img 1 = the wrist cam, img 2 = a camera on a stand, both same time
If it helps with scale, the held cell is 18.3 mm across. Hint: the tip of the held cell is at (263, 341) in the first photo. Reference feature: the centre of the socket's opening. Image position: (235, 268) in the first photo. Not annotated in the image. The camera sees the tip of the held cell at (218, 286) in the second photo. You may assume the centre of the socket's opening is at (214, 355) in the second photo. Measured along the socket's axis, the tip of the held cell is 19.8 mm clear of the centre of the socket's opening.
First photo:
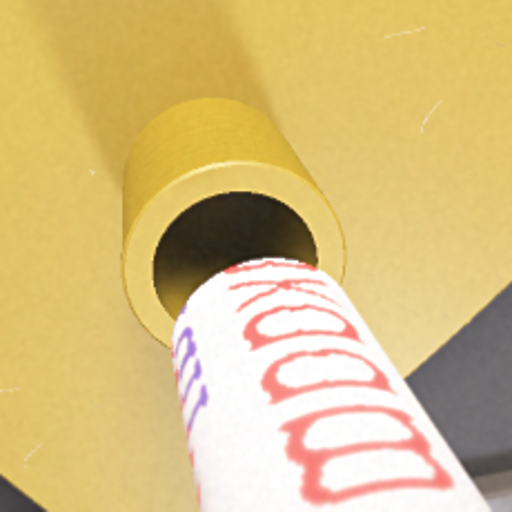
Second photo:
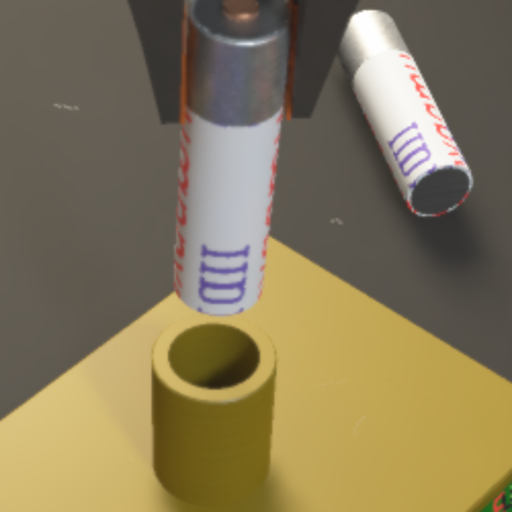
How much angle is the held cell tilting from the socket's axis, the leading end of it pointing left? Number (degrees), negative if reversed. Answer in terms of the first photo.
2
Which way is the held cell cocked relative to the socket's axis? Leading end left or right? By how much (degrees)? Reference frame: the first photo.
left, 2°
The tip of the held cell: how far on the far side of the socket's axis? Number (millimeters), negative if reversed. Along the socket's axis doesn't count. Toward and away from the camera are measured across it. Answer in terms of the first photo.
-0.4
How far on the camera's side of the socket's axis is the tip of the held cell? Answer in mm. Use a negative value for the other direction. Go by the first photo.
0.4
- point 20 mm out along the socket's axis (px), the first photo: (259, 346)
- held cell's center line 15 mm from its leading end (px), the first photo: (296, 421)
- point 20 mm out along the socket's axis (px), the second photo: (215, 287)
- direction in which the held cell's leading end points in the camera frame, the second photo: [-0.04, 0.62, 0.79]
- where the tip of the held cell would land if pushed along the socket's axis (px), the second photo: (216, 354)
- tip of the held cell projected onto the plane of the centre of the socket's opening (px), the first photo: (239, 264)
